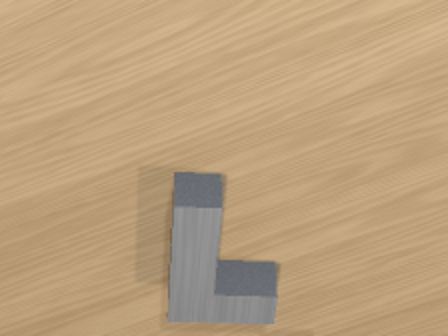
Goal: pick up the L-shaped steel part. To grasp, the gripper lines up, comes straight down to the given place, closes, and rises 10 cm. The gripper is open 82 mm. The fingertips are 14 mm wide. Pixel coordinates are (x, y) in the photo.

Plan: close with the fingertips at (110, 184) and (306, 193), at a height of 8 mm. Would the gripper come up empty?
No
